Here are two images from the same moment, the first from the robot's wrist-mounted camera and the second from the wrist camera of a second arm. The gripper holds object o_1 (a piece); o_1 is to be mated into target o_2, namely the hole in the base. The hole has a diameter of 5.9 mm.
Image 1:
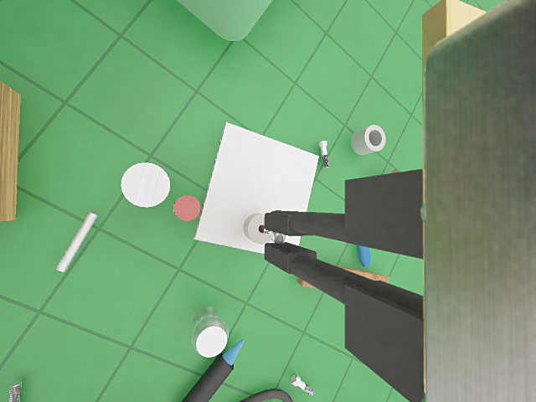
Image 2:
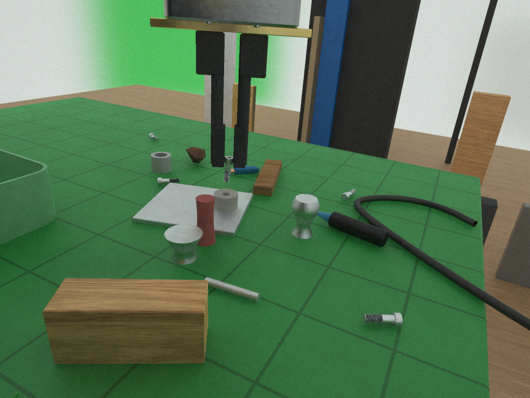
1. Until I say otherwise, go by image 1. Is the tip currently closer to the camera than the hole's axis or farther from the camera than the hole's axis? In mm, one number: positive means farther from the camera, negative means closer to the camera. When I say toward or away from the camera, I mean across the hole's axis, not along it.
-1.1
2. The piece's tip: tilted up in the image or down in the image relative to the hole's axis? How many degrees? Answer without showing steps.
5 degrees up
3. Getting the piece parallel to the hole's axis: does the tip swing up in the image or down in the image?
Down
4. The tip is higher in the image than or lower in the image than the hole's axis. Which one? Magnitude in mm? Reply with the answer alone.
0.4 mm lower
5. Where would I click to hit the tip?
(267, 230)
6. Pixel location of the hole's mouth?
(262, 229)
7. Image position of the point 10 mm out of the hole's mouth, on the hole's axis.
(267, 230)
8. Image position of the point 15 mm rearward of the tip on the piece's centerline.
(275, 235)
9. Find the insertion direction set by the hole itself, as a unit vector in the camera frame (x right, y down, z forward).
[-0.34, 0.02, 0.94]
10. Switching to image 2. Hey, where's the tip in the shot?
(226, 181)
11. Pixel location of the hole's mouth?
(225, 193)
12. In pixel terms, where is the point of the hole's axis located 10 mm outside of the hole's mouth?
(226, 183)
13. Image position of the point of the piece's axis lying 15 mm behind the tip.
(228, 165)
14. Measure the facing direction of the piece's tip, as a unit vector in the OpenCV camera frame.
[-0.15, 0.90, 0.42]
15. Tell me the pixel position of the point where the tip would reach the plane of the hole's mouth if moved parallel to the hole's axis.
(225, 194)
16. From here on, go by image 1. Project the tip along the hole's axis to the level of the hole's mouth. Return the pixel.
(261, 229)
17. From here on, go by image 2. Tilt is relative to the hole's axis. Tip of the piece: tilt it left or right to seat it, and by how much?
Right by 5°
